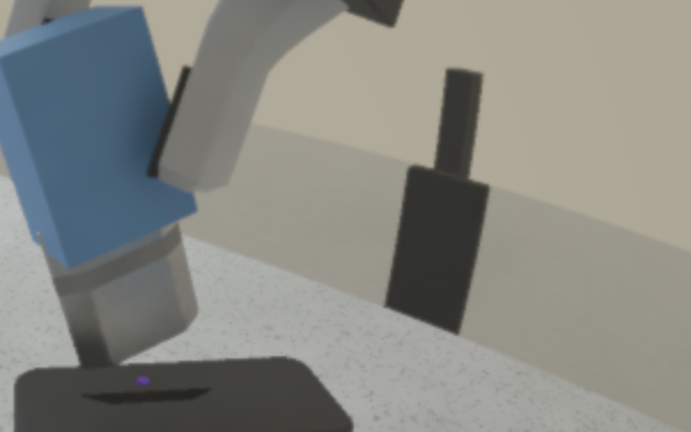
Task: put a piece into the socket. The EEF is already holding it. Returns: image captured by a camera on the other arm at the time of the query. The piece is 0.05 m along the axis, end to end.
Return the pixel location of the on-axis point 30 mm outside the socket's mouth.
(166, 211)

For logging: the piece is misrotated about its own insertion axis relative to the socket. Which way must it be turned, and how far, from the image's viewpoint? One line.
clockwise 12.6 degrees

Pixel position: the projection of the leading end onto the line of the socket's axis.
(154, 351)

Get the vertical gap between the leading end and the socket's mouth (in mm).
8 mm

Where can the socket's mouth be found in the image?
(149, 396)

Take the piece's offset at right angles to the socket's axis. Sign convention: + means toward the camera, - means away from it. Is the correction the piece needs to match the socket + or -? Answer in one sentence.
The correction is +.

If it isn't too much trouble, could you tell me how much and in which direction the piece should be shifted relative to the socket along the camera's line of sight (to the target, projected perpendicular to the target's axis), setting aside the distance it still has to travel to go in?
2 mm toward the camera

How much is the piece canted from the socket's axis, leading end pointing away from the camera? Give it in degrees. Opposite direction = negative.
6.2

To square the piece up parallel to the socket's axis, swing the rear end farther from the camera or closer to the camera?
farther

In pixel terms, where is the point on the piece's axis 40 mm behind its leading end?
(73, 96)

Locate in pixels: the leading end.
(146, 345)

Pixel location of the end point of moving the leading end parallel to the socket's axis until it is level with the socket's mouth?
(141, 390)

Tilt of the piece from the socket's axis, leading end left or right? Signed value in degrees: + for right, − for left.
17.4

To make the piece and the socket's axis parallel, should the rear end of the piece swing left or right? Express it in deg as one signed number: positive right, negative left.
17.4
